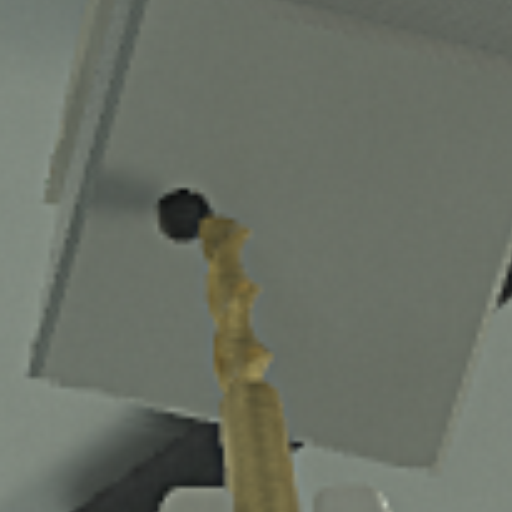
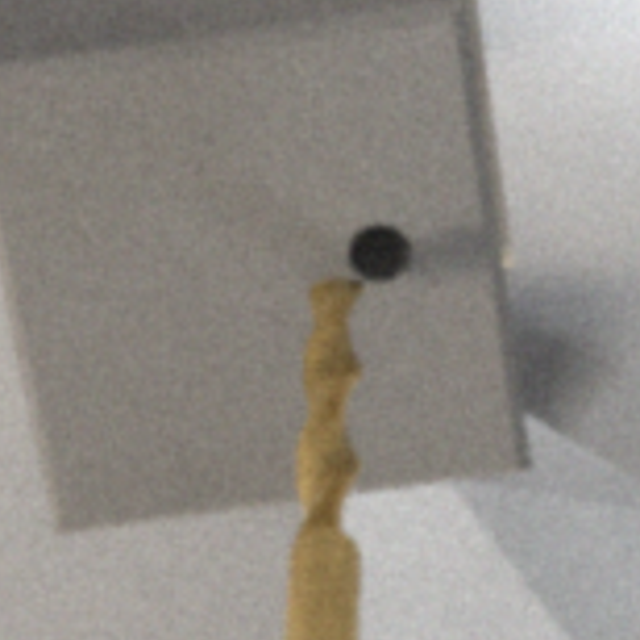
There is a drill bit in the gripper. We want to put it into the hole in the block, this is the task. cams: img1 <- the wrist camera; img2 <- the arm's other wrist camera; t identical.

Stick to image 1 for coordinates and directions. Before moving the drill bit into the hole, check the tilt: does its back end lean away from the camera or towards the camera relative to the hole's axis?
towards
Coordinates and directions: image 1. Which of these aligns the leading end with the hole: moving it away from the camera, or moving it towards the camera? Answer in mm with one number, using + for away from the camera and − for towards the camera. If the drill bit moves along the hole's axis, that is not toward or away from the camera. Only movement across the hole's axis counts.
0.1
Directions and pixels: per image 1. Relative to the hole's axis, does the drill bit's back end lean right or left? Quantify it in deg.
right, 3°
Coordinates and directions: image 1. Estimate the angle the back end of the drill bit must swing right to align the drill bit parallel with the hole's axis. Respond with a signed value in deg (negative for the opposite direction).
-3
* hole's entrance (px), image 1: (183,216)
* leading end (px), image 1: (224,228)
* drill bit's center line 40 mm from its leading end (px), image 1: (257,455)
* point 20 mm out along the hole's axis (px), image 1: (178,323)
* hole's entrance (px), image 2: (380,254)
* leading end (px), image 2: (337,289)
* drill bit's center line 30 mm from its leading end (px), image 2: (326,524)
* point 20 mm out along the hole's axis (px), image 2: (386,378)
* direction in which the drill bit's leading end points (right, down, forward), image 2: [0.03, -0.32, 0.95]
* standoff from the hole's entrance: 2.8 mm
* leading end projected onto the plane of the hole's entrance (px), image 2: (337,273)
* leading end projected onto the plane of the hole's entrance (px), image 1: (224,215)
